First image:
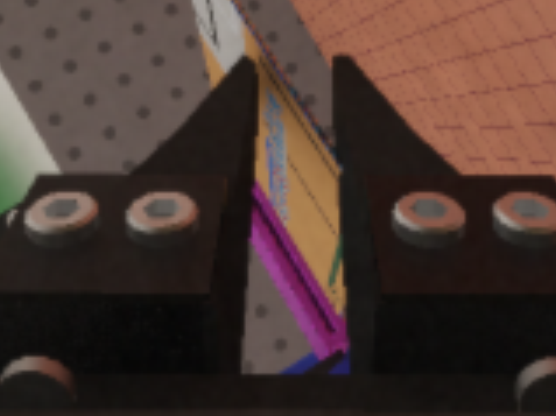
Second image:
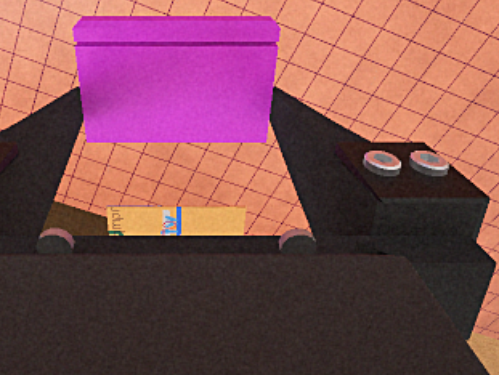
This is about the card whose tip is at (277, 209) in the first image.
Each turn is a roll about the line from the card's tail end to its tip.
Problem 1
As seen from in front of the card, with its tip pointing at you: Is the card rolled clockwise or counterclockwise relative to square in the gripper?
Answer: Clockwise
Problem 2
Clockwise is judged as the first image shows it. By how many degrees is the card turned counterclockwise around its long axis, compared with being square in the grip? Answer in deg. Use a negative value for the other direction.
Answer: 31.4
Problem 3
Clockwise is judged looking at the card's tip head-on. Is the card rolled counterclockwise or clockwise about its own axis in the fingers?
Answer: Clockwise
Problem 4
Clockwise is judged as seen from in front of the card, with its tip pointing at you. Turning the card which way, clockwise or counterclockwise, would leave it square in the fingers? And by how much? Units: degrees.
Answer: 31.4° counterclockwise
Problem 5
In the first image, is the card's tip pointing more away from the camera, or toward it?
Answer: Away
